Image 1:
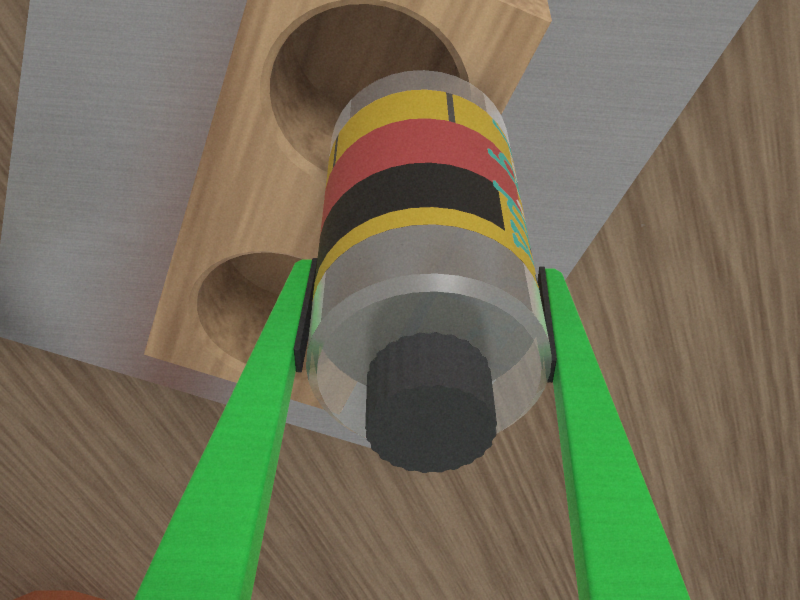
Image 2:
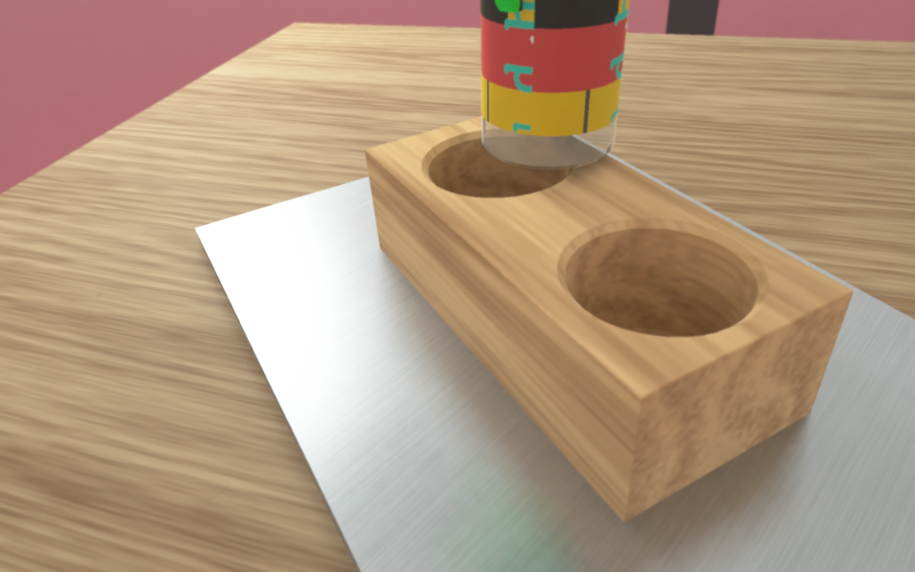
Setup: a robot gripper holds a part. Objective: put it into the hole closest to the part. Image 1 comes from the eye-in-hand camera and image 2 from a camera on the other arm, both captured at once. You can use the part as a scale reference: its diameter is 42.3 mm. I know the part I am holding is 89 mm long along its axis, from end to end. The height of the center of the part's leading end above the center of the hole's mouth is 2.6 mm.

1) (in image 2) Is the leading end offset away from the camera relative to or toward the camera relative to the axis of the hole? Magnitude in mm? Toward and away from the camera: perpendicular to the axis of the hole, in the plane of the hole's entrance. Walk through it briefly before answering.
Image 2: leading end at (547, 145), hole at (497, 160)
Image 1: leading end at (419, 149), hole at (365, 103)
Let g be the gap along the axis, d the offset away from image 2's camera, and s the offset to the right in image 2
s ≈ 16.0 mm
In image 2 it looks 4.1 mm out along the axis: 0.9 g + 0.44 d - 0.02 s = 4.1
In image 1 it looks 8.3 mm out along the axis: 0.46 g - 0.62 d + 0.63 s = 8.3
Solving: g = 2.6 mm, d = 4.8 mm
Answer: Away, 4.8 mm

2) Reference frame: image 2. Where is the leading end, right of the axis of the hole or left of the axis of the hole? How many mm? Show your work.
Leading end at (547, 145), hole at (497, 160)
Gap along the axis ≈ 2.6 mm
Pushed straight in, it lands at (547, 152)
Its miss has a component of 49.3 px right
Scale that way ≈ 3.09 px/mm
Offset = 49.3 / 3.09 = 16.0 mm
Answer: Right, 16.0 mm

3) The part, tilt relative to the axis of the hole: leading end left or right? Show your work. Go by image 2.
Leading end at (547, 145)
30 mm back along its center line: (551, 50)
If it were straight, that would be at (548, 52)
The difference has a component of 3.0 px right
At about 3.38 px/mm, that's 3.0 / 3.38 = 0.9 mm
Its tail end leans asin(0.9 / 30) = 2° that way, so its leading end points left
Answer: Left

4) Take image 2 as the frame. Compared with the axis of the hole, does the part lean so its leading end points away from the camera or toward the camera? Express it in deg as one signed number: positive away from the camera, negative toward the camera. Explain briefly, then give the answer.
If it were straight, the part would be seen about 65° from end-on
It's seen about 68° from end-on
Its tail end leans 68 - 65 = 3° away from the camera, so its leading end points toward the camera
Answer: -3

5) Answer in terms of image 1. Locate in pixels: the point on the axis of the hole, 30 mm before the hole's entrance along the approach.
(353, 170)

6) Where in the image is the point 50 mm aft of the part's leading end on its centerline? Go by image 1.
(424, 280)

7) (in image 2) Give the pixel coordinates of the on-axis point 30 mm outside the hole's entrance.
(495, 68)

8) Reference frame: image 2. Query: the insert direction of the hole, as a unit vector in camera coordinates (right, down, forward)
[0.06, 0.80, 0.59]

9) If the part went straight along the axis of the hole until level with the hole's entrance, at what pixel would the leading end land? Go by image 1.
(419, 143)
